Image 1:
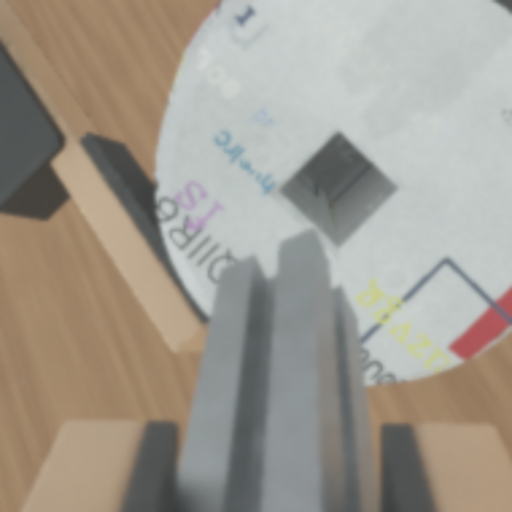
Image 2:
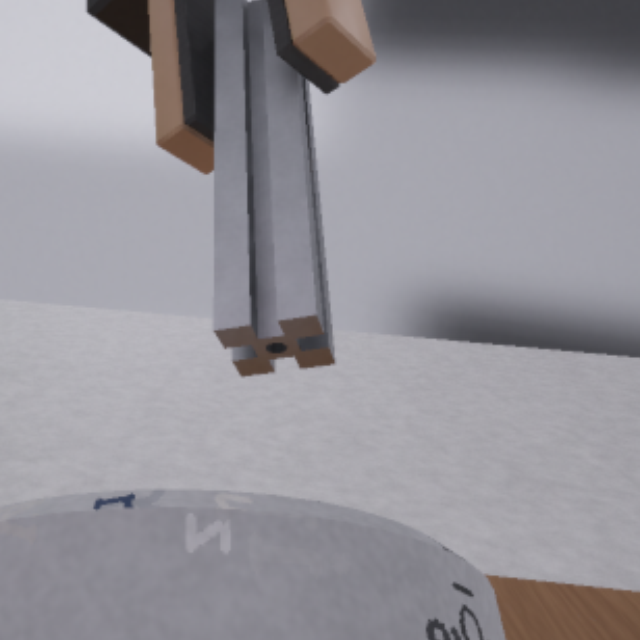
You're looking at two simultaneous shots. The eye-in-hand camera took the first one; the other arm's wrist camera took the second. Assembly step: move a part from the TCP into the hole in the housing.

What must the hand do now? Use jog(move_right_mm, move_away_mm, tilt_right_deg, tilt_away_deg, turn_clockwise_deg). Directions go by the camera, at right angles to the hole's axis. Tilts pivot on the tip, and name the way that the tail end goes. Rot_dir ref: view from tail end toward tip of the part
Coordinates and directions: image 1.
jog(7.4, -0.7, 3, 2, -20)

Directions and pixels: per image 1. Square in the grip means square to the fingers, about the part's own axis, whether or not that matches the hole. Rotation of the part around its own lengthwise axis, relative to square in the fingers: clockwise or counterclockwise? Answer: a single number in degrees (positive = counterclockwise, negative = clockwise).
+26
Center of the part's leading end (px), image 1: [288, 293]
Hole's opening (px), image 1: [339, 192]
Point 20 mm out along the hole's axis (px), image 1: [359, 261]
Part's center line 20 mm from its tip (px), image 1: [285, 403]
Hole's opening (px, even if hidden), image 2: [215, 592]
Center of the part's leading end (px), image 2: [276, 348]
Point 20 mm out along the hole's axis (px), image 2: [210, 387]
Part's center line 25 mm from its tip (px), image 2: [267, 162]
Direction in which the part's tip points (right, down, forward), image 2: [-0.03, 0.83, -0.56]
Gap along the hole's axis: 22.5 mm
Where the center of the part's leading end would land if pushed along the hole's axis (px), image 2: [296, 579]
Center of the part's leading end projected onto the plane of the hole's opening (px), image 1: [280, 209]

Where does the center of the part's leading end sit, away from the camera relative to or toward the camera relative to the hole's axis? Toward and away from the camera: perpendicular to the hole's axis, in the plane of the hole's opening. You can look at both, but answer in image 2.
Toward

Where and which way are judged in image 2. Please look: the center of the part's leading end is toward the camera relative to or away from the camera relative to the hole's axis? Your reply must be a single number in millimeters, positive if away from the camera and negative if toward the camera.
-2.9
